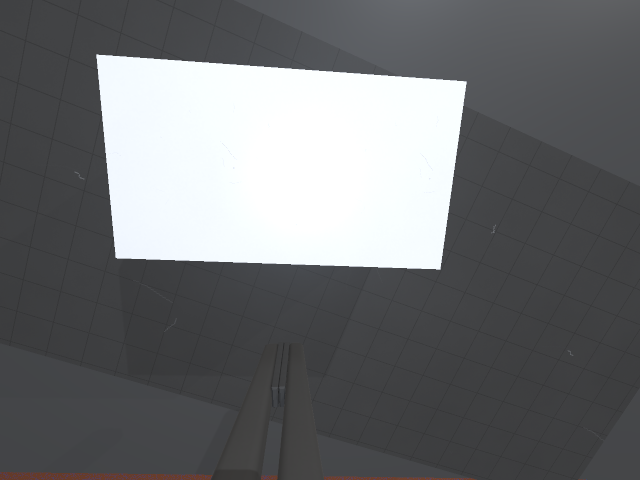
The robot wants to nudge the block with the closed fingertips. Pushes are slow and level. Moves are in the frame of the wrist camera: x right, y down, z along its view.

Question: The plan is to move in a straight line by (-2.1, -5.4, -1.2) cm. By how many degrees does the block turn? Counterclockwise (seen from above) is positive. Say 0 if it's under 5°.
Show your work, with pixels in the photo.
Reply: The push goes from (284, 349) to (222, 214).
In the photo, it goes mostly up.
The center of mass is at (291, 174). Projected to the push's height, it's at (287, 173).
The push's line passes left of the center of mass.
Pushing up, left of the center of mass, turns it clockwise.
Answer: -16

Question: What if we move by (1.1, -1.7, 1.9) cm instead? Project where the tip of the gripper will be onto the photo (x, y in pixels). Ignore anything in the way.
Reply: (313, 298)

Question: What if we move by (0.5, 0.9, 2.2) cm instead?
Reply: (300, 351)

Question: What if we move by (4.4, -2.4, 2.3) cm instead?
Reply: (381, 281)
